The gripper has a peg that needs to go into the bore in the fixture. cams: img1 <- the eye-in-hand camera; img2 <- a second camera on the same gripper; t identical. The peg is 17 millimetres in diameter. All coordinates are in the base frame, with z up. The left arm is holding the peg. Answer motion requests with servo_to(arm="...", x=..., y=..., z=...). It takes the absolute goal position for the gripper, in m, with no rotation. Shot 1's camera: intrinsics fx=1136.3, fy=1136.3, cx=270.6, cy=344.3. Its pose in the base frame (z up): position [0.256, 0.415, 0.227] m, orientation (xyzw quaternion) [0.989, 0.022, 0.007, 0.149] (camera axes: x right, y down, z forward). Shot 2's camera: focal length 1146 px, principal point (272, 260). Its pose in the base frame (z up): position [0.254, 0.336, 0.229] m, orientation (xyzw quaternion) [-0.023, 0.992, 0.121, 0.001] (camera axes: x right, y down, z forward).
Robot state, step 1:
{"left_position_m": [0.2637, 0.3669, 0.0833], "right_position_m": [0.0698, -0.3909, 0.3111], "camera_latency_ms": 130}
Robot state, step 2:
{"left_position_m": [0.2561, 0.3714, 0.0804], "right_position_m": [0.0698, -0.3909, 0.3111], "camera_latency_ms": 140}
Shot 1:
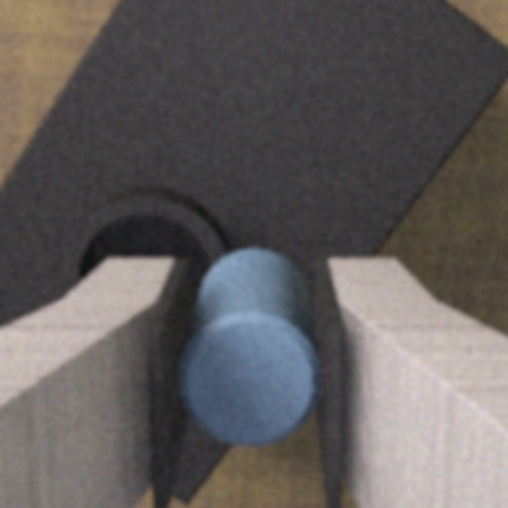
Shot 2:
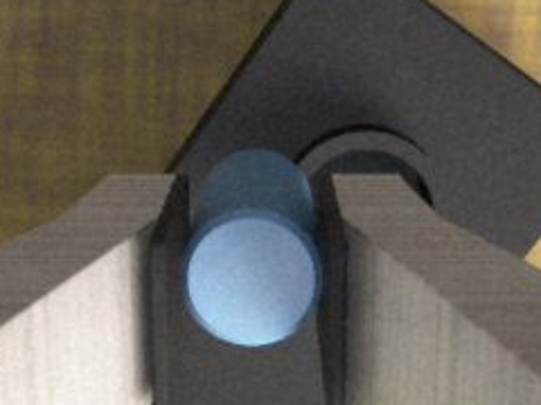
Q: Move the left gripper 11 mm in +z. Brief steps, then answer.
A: Now at [0.2561, 0.3714, 0.0804]
Move by [0.0000, 0.0000, 0.0110]
x: 0.2561 + 0.0000 = 0.2561
y: 0.3714 + 0.0000 = 0.3714
z: 0.0804 + 0.0110 = 0.0914
So: servo_to(arm="left", x=0.2561, y=0.3714, z=0.0914)

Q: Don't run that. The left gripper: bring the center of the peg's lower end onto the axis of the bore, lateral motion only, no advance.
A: servo_to(arm="left", x=0.2391, y=0.3733, z=0.0804)
